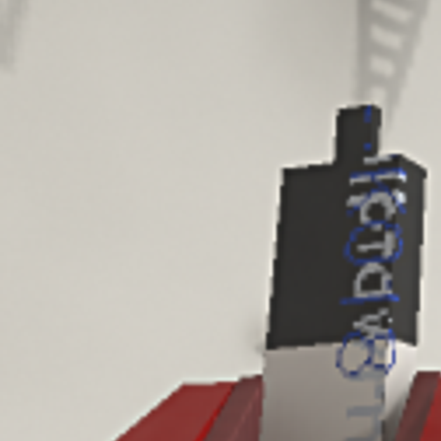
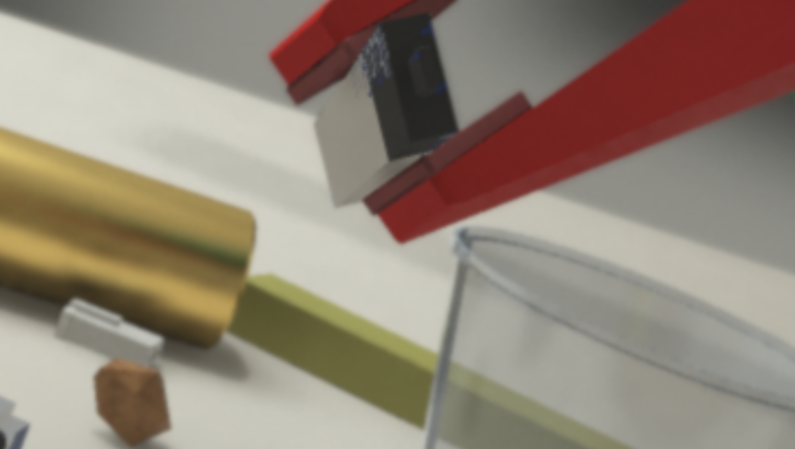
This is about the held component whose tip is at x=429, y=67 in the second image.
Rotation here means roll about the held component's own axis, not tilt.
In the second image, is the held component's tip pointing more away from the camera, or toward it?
toward

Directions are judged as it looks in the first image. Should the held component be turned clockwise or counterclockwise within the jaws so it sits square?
clockwise
